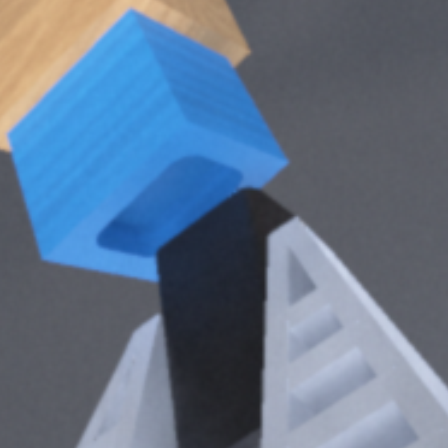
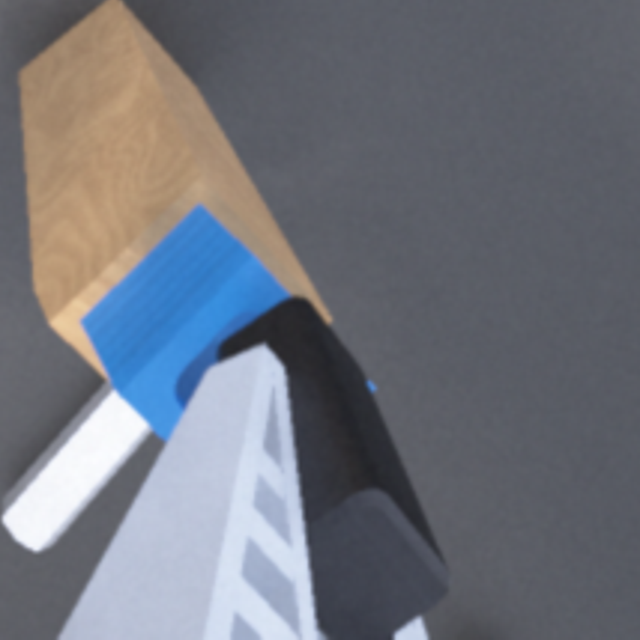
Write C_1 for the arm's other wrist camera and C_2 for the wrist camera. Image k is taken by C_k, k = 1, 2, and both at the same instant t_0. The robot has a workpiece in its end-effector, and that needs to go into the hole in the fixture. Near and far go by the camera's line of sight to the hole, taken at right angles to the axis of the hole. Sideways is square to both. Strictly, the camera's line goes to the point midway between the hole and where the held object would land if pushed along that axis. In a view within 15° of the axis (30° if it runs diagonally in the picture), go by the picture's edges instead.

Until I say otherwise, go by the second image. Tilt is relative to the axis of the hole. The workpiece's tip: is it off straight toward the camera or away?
Toward, by 5°.
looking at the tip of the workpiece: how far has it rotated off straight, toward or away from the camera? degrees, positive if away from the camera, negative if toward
-5°
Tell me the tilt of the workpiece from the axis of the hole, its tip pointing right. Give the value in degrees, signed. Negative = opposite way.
15
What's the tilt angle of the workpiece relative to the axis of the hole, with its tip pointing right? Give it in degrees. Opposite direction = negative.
15
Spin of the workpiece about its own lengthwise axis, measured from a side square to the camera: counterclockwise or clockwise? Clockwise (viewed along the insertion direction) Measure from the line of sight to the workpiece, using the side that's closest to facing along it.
Counterclockwise
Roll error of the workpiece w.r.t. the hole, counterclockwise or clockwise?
Clockwise
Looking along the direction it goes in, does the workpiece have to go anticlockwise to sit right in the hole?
Yes
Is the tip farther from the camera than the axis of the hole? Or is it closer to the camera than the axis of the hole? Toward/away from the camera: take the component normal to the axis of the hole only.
Closer
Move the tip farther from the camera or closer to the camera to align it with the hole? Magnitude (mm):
3 mm farther
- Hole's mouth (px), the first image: (171, 208)
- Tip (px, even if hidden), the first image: (227, 235)
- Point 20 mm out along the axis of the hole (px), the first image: (236, 359)
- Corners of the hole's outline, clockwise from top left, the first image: (85, 244), (185, 149), (251, 174), (159, 260)
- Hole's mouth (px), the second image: (253, 391)
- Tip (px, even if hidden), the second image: (290, 360)
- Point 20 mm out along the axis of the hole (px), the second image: (328, 487)
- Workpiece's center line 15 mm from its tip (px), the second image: (324, 464)
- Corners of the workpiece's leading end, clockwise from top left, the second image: (216, 345), (295, 292), (359, 375), (284, 426)
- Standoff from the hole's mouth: 5 mm
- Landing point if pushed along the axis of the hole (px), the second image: (273, 342)
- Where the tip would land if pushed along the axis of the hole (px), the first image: (212, 203)
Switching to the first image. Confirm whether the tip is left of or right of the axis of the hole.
Right
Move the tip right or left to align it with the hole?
Left
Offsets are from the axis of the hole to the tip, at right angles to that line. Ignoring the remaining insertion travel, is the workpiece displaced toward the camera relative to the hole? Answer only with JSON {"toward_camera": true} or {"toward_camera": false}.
{"toward_camera": false}
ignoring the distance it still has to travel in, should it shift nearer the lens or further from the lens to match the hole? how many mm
nearer the lens, 3 mm
